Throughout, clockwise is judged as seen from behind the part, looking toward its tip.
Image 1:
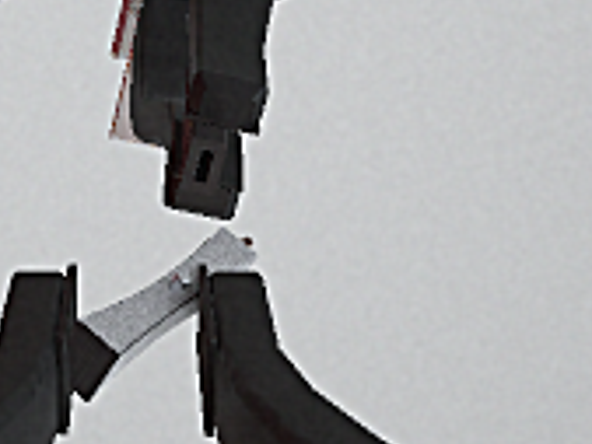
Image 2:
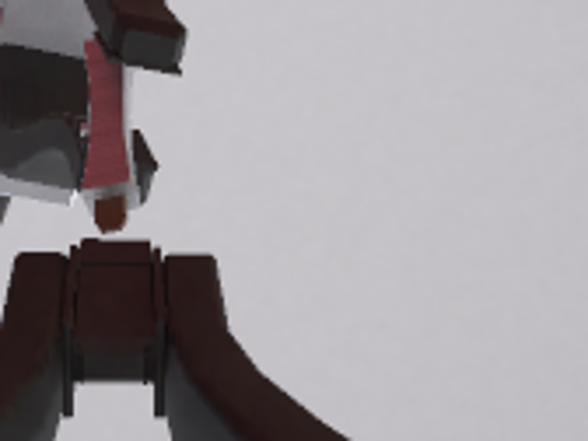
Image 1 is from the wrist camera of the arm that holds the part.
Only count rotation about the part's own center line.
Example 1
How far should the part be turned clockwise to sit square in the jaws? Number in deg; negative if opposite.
-31.2
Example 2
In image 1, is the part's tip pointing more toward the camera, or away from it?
away
